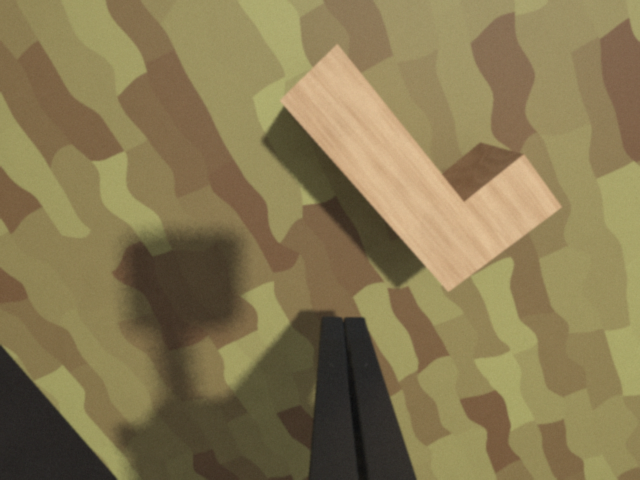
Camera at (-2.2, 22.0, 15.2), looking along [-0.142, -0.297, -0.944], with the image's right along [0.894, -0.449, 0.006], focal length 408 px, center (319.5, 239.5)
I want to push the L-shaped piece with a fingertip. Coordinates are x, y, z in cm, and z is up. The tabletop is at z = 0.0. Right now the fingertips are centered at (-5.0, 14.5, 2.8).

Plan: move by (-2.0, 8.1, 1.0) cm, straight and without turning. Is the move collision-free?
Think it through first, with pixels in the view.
Path of the gripper's tip: (342, 338) to (150, 161)
Height above the table: 2.8 cm to 3.9 cm
Nothing is in the way.
Answer: Yes
